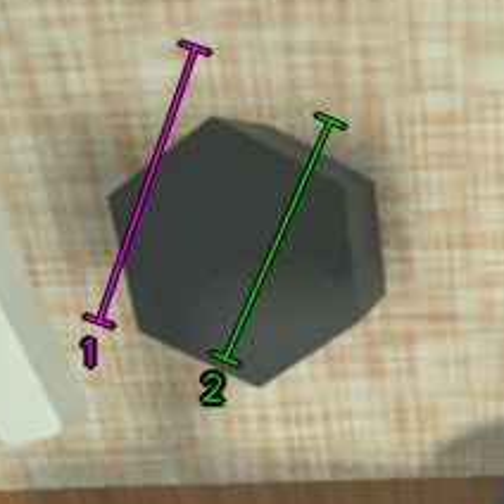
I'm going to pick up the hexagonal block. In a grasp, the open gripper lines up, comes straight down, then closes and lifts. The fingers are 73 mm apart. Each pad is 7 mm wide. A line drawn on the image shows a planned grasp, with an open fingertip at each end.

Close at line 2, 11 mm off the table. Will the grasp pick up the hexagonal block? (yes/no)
yes
